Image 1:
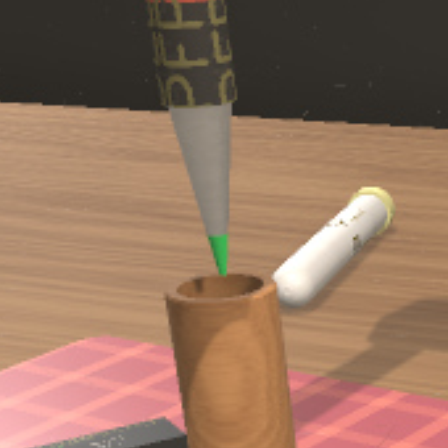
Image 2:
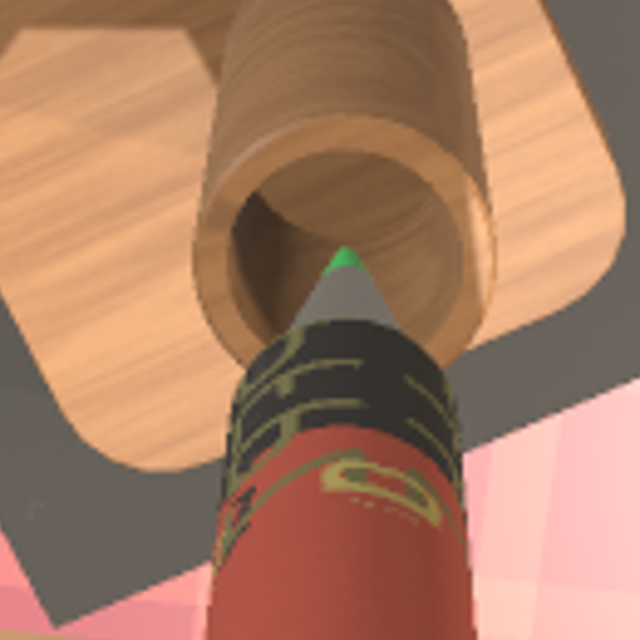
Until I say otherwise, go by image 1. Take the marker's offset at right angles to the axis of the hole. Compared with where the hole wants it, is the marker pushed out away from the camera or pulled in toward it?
Pushed out

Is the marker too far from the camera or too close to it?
Too far from the camera, by 0.7 mm.

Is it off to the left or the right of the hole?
right

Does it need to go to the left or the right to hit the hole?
left

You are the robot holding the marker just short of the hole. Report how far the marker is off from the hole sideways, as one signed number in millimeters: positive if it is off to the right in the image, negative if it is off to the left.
+0.7 mm
